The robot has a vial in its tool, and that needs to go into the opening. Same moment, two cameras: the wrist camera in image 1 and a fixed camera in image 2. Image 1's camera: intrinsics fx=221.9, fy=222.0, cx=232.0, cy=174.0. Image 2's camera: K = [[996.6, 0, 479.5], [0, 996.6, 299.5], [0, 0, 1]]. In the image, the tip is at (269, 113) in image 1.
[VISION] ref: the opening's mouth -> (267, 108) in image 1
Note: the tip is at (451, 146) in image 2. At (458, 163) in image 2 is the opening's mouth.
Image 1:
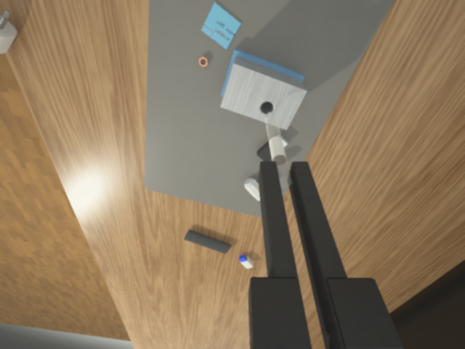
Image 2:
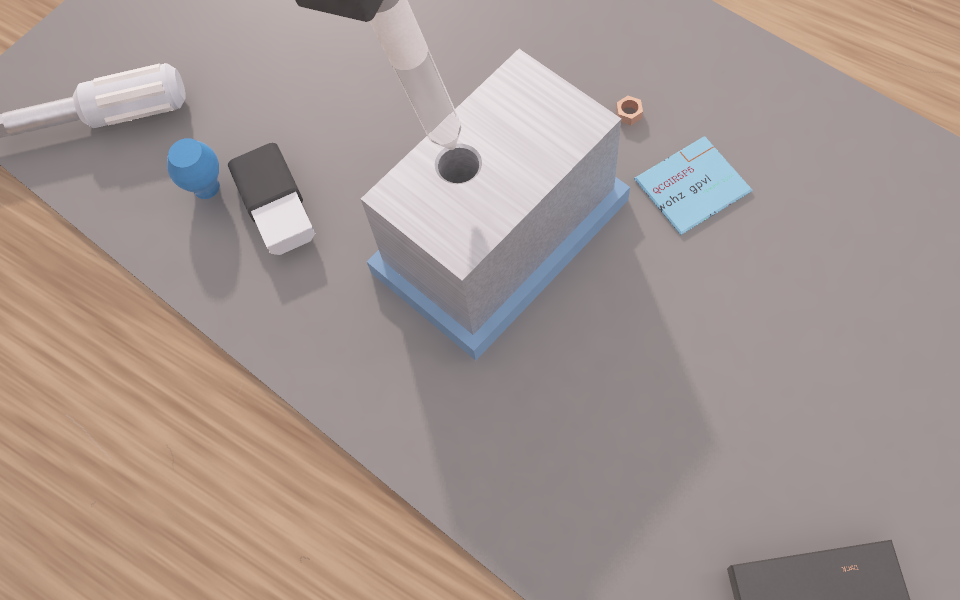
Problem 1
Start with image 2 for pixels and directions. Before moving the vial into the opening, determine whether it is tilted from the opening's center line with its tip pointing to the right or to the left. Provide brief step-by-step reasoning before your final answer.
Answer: Tip at (451, 146)
50 mm back along its center line: (406, 49)
If it were straight, that would be at (434, 46)
The difference has a component of 28.3 px to the left
At about 3.64 px/mm, that's 28.3 / 3.64 = 7.8 mm
Its rear end leans asin(7.8 / 50) = 9° that way, so its tip points to the right
Final answer: Right

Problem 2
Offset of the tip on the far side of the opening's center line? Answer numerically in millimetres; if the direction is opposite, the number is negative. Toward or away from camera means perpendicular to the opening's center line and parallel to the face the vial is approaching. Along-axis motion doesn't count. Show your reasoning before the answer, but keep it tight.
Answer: Image 2: tip at (451, 146), opening at (458, 163)
Image 1: tip at (269, 113), opening at (267, 108)
Let g be the gap along the axis, d the offset away from image 2's camera, and s the offset to the right in image 2
s ≈ -1.1 mm
In image 2 it looks 5.8 mm out along the axis: 0.53 g + 0.85 d = 5.8
In image 1 it looks 1.8 mm across the axis (right is positive): -0.93 d - 0.36 s = 1.8
Solving: g = 13.4 mm, d = -1.5 mm
Final answer: -1.5

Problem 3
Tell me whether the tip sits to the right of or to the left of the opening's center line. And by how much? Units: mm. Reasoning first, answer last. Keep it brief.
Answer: Tip at (451, 146), opening at (458, 163)
Gap along the axis ≈ 13.3 mm
Pushed straight in, it lands at (455, 168)
Its miss has a component of 3.3 px to the left
Scale that way ≈ 3.01 px/mm
Offset = 3.3 / 3.01 = 1.1 mm
Final answer: 1.1 mm left
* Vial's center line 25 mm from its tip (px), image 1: (272, 126)
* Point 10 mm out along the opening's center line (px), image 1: (267, 111)
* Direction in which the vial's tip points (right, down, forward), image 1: [0.01, -0.71, 0.70]
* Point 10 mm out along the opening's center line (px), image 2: (455, 147)
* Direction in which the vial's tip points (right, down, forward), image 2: [0.22, 0.39, 0.89]
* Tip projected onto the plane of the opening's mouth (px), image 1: (268, 108)
